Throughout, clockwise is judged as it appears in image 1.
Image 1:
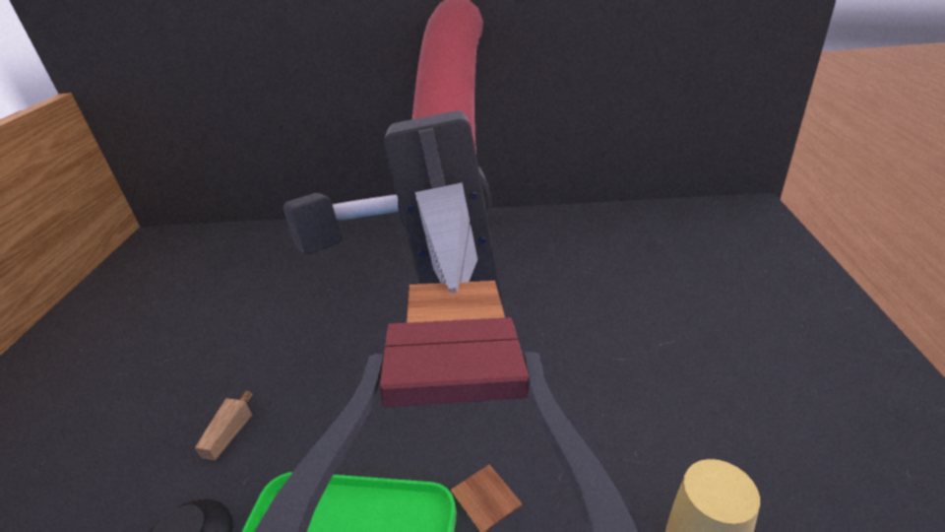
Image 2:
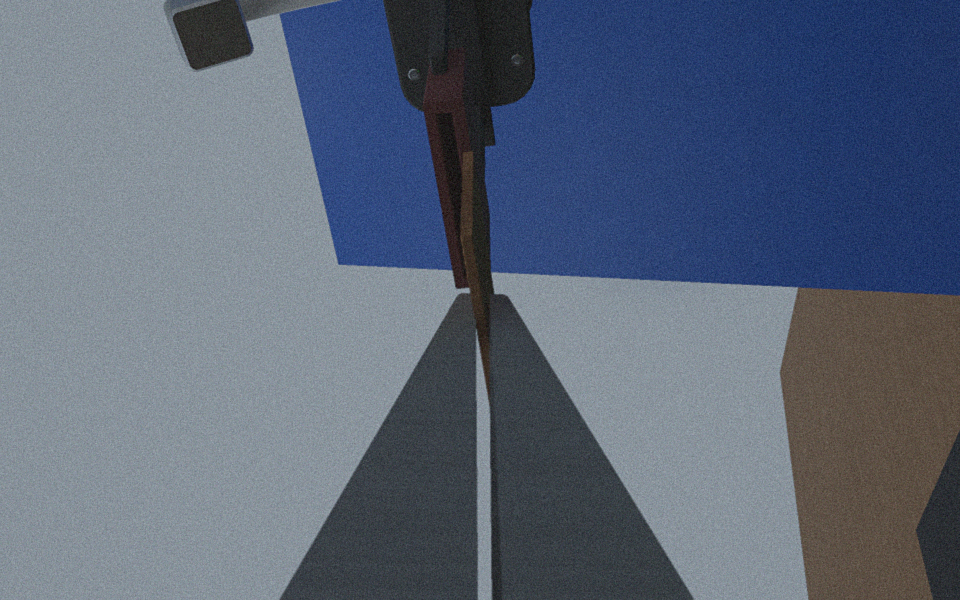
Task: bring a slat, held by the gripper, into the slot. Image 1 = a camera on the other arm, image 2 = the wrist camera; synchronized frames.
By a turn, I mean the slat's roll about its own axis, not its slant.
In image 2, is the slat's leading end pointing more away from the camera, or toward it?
away

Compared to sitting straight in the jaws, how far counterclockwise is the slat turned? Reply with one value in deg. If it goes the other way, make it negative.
-9.9
